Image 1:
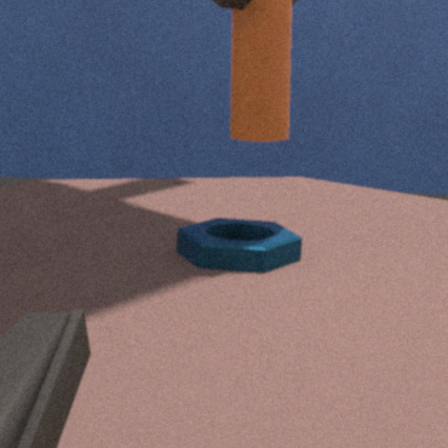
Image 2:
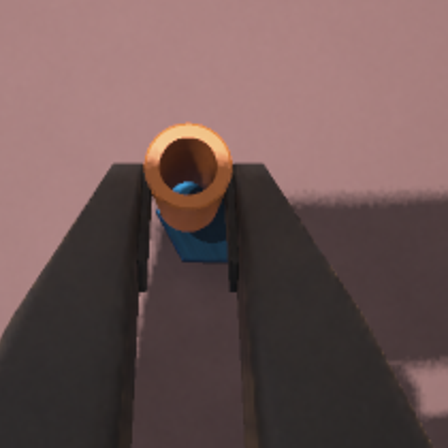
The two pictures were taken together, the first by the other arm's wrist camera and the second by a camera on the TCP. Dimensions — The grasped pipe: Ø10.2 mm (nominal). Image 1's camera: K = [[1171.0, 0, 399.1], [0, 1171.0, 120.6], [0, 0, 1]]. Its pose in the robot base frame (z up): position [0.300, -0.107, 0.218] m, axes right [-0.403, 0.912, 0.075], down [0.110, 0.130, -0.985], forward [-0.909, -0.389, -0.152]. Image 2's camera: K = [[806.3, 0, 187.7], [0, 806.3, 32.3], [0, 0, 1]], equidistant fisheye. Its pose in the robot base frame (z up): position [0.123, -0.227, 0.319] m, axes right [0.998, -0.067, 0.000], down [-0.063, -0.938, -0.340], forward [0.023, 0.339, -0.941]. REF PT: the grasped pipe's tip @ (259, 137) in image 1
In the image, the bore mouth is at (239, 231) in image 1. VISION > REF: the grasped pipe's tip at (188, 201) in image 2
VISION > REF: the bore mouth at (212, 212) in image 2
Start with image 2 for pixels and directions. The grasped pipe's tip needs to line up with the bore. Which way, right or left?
Right
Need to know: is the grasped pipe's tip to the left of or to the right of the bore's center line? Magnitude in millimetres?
5 mm left
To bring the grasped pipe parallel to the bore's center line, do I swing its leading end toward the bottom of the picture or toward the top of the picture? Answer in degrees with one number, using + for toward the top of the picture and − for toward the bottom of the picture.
-2.6
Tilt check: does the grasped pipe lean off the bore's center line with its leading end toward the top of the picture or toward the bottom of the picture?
Up
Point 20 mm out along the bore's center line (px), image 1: (246, 117)
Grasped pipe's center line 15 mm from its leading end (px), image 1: (261, 51)
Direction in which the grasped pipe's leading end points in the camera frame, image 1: [-0.04, 0.99, 0.13]
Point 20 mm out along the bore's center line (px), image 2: (216, 197)
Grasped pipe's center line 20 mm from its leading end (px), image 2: (188, 189)
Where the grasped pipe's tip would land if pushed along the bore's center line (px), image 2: (188, 213)
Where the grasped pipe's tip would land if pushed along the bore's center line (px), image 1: (254, 226)
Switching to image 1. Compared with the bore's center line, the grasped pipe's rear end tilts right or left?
Left
